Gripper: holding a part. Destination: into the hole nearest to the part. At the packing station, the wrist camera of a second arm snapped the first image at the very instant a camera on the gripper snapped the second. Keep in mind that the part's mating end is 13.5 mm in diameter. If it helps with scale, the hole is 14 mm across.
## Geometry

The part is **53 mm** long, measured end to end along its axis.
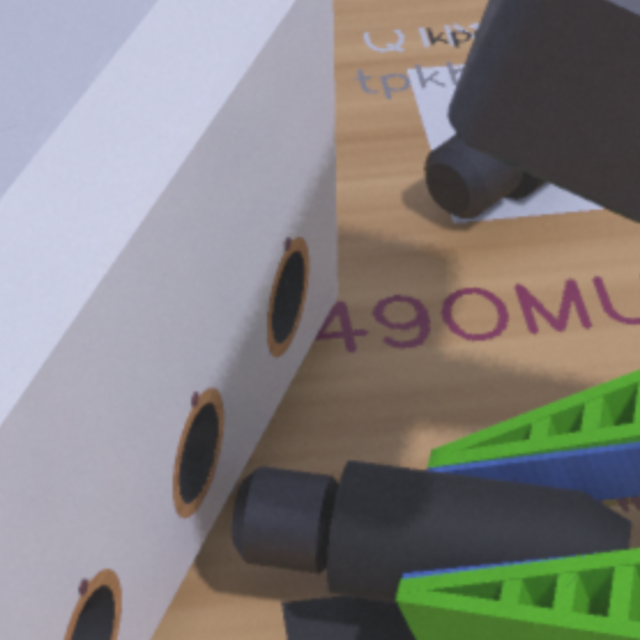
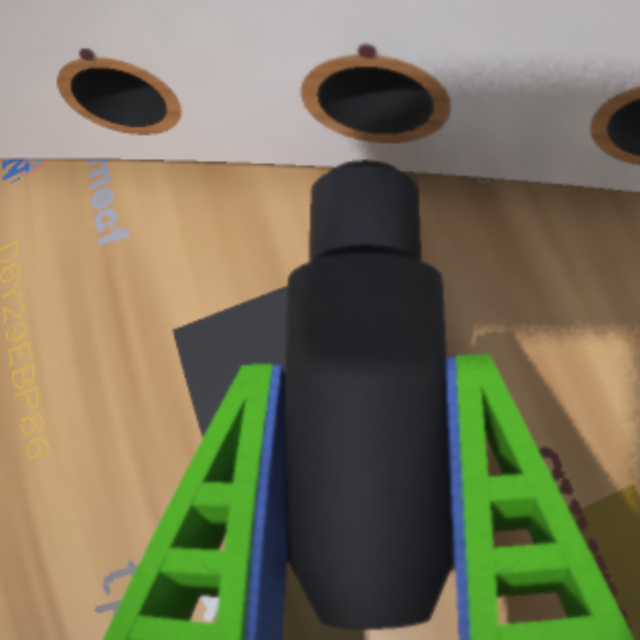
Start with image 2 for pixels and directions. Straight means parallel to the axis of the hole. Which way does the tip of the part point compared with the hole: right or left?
Left
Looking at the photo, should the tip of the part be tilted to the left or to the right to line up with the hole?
To the right.
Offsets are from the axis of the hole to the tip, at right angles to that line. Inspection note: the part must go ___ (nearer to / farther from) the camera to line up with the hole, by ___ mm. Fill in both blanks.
Nearer to, 8.4 mm
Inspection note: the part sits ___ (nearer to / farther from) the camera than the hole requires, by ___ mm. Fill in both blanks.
Farther from, 8.4 mm
